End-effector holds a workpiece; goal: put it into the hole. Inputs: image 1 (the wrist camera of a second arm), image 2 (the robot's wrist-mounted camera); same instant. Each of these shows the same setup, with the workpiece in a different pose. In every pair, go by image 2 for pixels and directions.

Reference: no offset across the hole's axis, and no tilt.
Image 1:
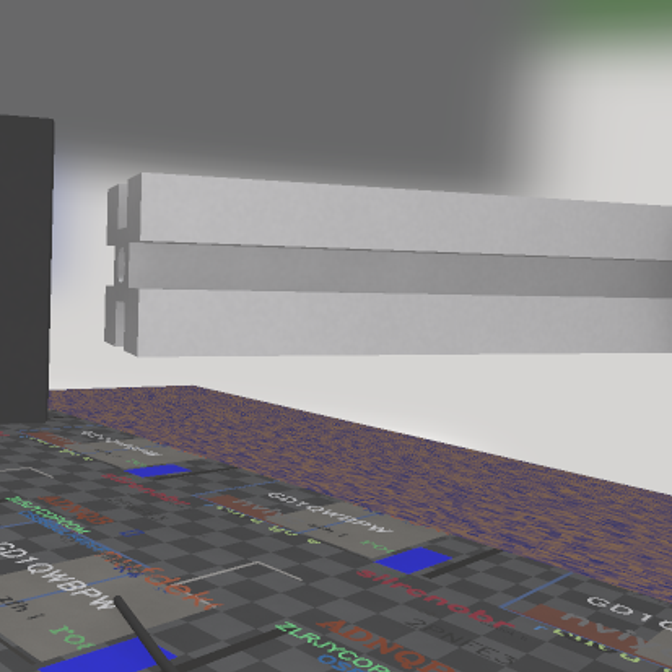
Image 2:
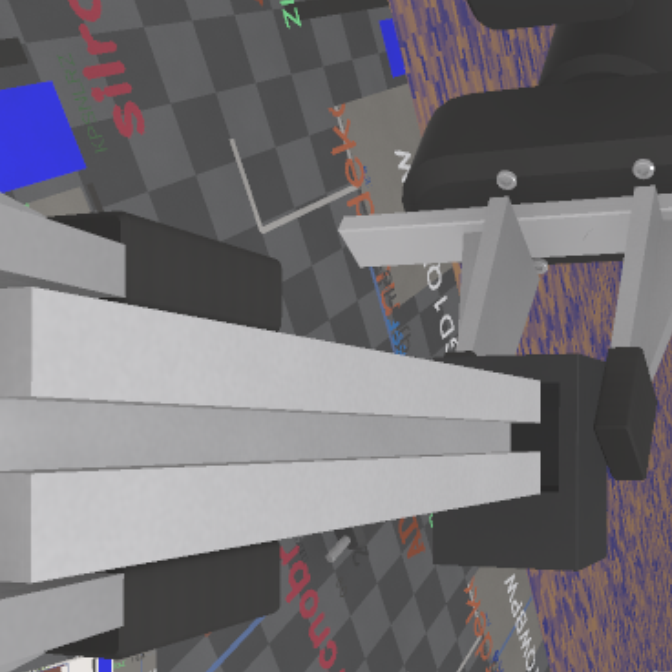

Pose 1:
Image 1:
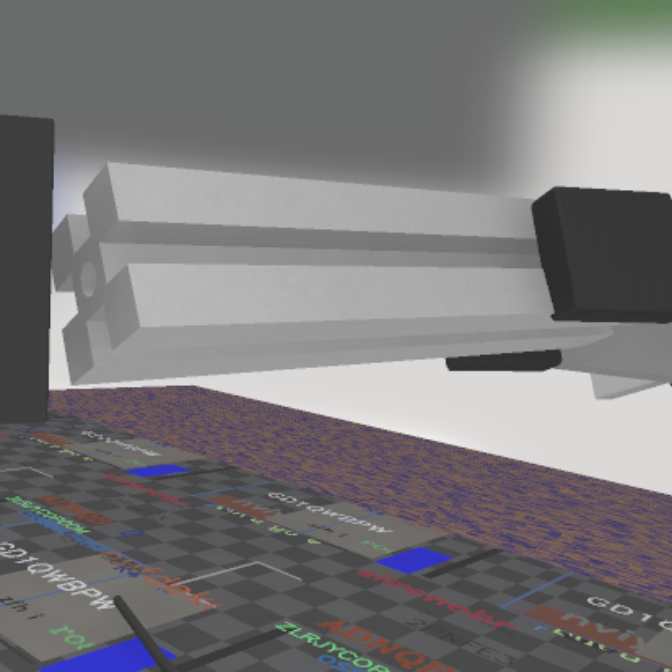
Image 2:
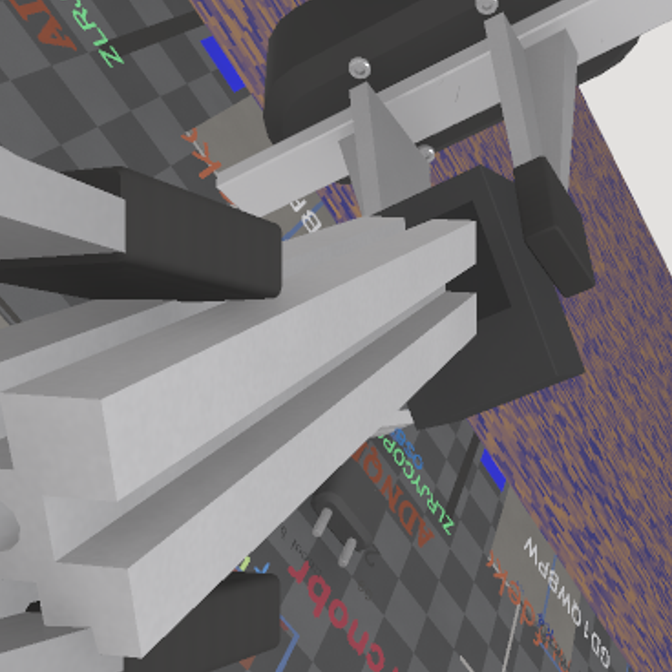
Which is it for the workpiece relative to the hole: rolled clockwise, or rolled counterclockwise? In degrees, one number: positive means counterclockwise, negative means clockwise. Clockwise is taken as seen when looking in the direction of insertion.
-25
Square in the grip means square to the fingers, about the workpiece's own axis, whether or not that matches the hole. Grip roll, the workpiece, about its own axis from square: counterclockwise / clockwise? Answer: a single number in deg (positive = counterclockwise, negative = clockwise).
-4
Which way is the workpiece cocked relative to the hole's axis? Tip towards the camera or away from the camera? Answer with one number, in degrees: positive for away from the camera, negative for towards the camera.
+9
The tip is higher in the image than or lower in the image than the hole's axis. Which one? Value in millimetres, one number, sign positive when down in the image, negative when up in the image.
+0.8

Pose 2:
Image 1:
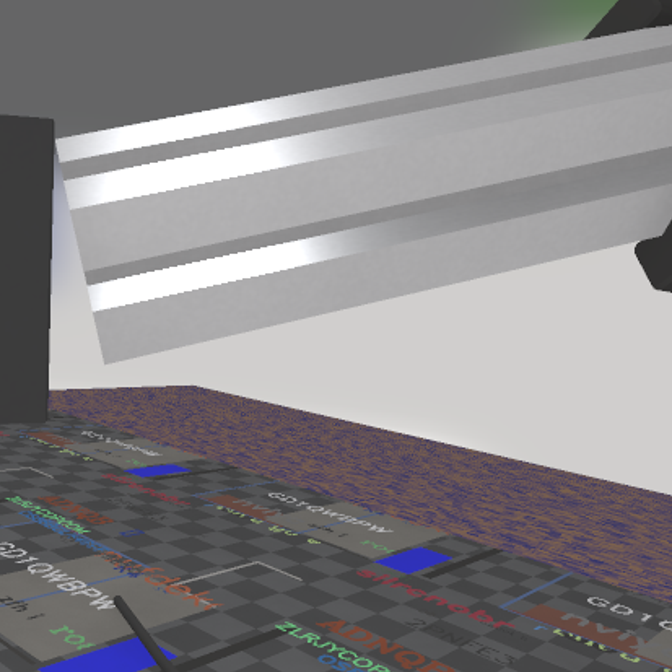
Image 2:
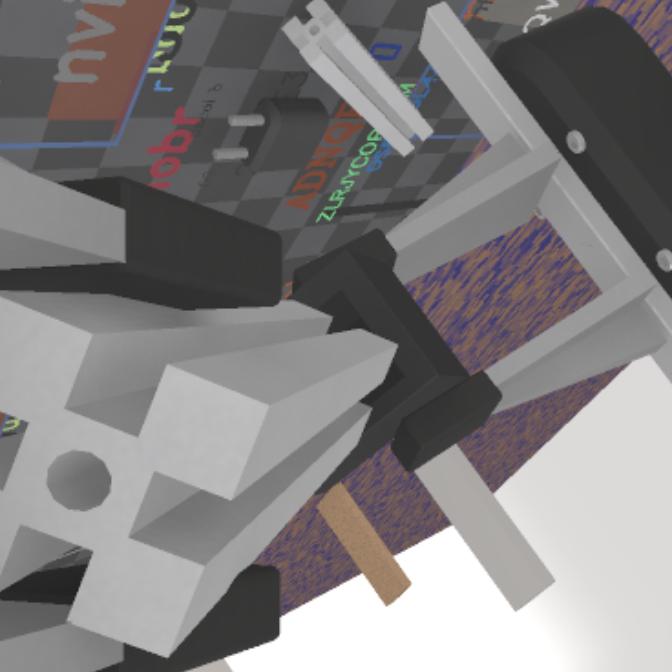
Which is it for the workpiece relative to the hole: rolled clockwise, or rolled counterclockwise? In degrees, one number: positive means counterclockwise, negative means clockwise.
+29
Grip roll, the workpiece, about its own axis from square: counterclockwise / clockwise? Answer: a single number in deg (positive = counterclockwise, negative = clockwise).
-23
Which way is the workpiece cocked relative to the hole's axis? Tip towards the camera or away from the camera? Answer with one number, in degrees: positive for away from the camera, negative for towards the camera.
+16
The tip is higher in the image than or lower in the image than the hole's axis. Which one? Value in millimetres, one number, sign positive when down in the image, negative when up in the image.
+1.4

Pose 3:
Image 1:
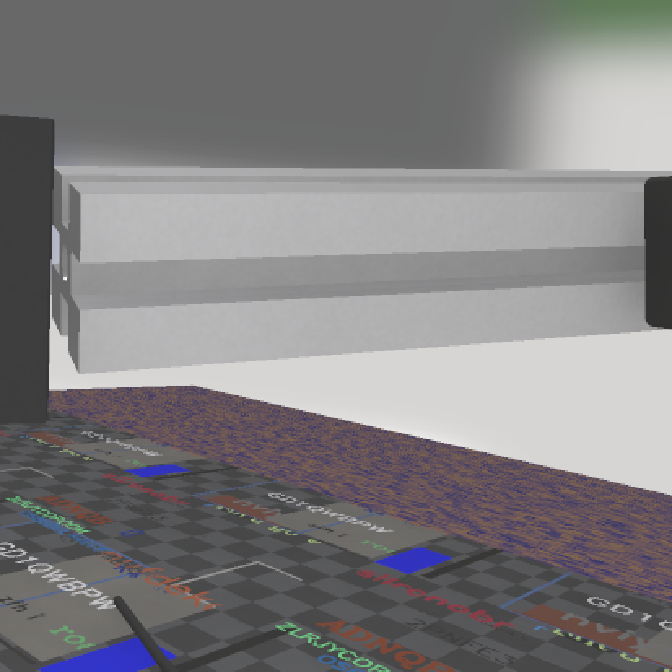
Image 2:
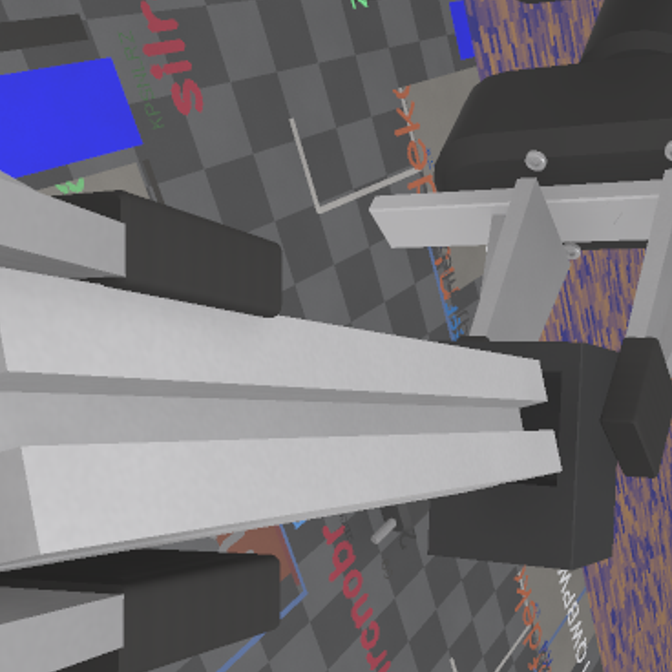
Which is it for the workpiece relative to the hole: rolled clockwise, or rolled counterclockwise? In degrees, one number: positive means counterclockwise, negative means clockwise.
+15
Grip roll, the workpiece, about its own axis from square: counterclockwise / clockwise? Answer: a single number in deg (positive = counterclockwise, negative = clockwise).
+12
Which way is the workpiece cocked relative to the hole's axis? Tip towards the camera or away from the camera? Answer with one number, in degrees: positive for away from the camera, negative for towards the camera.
+3
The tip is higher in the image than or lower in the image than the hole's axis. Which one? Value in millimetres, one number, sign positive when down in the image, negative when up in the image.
+0.2

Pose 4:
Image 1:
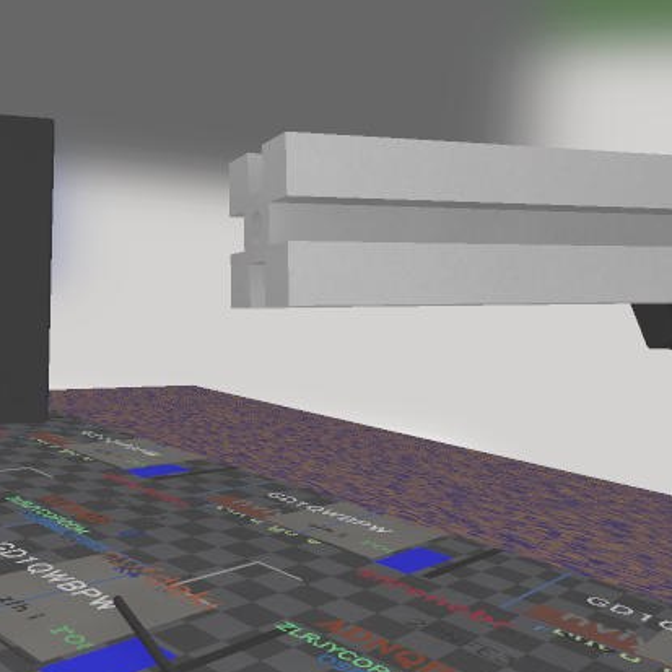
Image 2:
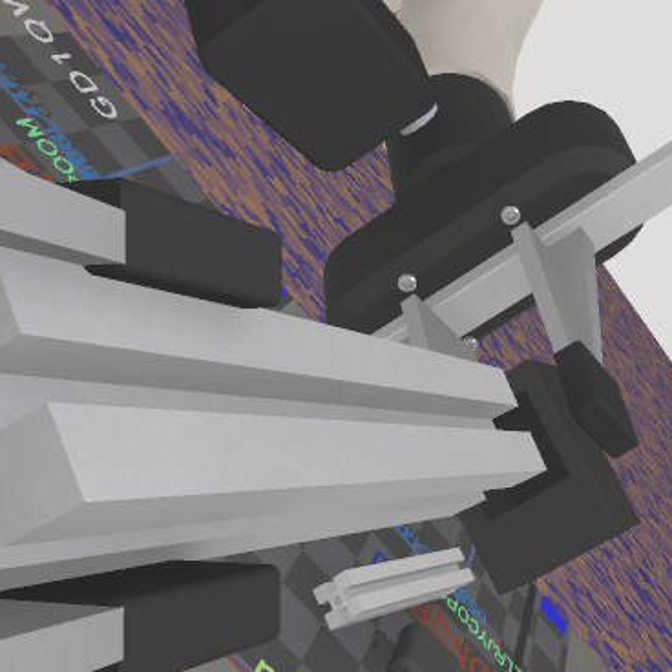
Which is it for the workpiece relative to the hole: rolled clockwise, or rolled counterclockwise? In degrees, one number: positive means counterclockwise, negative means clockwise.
-4
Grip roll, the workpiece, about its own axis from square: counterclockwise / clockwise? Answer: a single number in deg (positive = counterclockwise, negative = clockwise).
+26
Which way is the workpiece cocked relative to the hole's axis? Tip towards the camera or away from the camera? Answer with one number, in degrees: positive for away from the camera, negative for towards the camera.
+1
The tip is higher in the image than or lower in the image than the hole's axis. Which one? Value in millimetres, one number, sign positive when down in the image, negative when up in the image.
-2.7
